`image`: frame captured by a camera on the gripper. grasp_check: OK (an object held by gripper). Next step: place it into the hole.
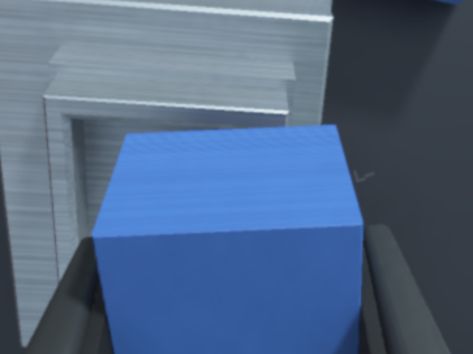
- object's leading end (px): (237, 220)
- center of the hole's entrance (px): (166, 212)
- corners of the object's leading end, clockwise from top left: (126, 133), (335, 124), (334, 297), (151, 306)
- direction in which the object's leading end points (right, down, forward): [-0.04, -0.52, 0.85]
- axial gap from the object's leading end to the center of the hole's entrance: 19.7 mm
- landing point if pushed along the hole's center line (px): (238, 177)
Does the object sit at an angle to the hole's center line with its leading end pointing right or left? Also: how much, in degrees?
left, 0.4°
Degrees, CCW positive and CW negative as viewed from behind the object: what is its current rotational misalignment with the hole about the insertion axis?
6.4°
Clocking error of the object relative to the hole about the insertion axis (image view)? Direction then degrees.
CCW 6.4 deg
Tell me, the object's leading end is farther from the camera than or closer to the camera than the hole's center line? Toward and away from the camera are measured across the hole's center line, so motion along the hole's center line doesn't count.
closer
